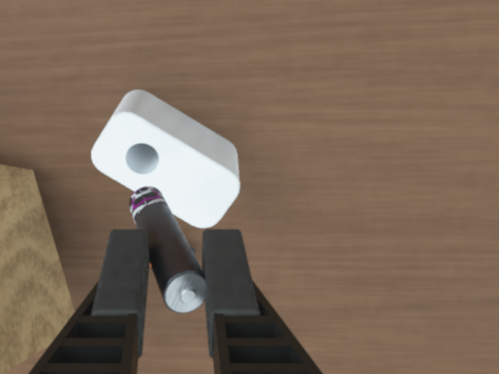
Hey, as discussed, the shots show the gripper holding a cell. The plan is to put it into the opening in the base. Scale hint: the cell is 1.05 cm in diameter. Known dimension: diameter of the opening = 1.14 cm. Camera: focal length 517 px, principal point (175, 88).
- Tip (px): (146, 201)
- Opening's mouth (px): (142, 158)
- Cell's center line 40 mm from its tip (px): (181, 282)
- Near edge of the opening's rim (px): (147, 143)
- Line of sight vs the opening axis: 25°
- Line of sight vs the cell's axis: 29°
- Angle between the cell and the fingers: 15°
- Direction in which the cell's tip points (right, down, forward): [-0.25, -0.25, 0.94]
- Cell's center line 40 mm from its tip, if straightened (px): (121, 288)
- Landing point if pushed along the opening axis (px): (154, 172)
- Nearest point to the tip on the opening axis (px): (132, 186)

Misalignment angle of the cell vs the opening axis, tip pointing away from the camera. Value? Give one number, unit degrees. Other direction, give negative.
7

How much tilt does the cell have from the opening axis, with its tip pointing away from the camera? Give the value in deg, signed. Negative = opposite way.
7

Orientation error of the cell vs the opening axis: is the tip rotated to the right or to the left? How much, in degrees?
Left, 18°

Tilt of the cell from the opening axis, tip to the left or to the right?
Left

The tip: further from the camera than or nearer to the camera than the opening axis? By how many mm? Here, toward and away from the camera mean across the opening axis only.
Further, 3 mm

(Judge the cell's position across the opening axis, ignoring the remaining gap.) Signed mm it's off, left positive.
-5 mm

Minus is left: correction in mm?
-5 mm
